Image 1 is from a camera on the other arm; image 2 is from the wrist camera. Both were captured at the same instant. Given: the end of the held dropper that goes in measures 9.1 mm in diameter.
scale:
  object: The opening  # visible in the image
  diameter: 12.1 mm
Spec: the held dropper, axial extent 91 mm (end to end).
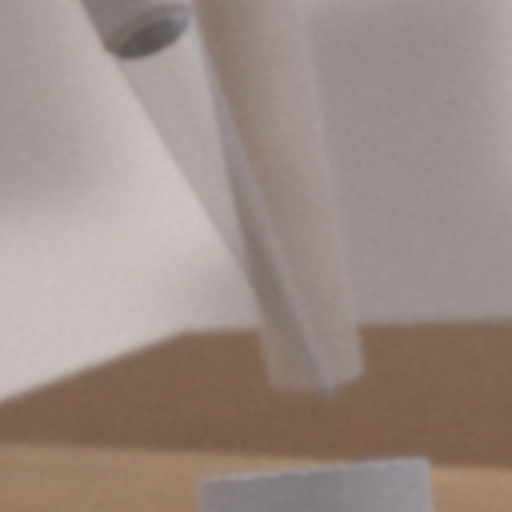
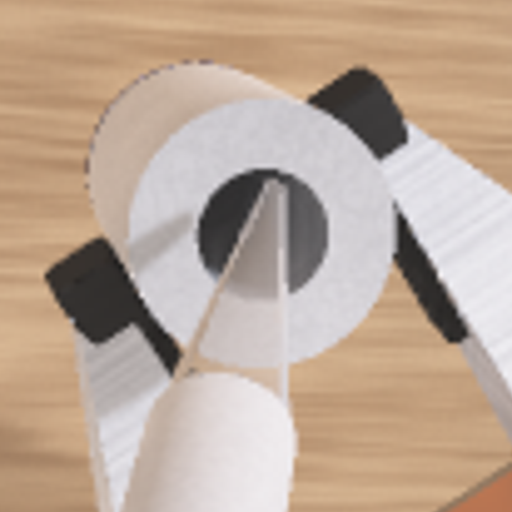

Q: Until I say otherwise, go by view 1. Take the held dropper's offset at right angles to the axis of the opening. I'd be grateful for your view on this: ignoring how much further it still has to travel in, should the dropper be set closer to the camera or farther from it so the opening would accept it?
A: closer
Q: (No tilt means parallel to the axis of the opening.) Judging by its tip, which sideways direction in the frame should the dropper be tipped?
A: Left
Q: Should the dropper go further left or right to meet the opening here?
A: left
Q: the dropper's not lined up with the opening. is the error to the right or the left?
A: to the right
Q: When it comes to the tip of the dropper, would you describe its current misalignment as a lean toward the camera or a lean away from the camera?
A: Away
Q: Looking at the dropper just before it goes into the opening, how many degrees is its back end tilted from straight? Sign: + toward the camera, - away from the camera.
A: +5°
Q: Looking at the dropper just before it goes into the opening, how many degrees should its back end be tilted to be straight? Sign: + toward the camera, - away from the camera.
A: -5°
